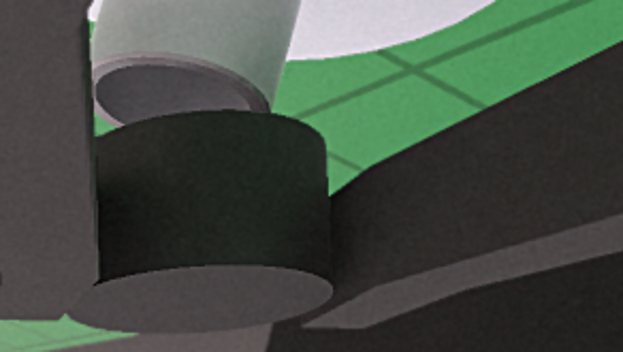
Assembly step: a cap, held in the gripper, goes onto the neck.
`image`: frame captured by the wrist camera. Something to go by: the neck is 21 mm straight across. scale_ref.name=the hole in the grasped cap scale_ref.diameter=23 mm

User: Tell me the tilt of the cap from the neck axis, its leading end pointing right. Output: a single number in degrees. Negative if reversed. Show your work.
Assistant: Leading end at (189, 163)
10 mm back along its center line: (192, 251)
If it were straight, that would be at (165, 249)
The difference has a component of 26.5 px right
At about 9.44 px/mm, that's 26.5 / 9.44 = 2.8 mm
Its rear end leans asin(2.8 / 10) = 16° that way, so its leading end points left
Answer: -16
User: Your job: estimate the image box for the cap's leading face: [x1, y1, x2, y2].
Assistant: [62, 107, 325, 207]
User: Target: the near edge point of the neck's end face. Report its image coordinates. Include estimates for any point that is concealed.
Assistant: (182, 60)
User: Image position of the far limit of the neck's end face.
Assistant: (161, 143)
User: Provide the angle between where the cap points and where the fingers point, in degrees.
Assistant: 90
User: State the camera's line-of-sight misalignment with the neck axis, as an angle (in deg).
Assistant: 64
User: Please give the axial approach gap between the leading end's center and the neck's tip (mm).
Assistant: 5.9
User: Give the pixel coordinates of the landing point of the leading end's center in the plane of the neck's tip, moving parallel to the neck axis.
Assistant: (203, 114)
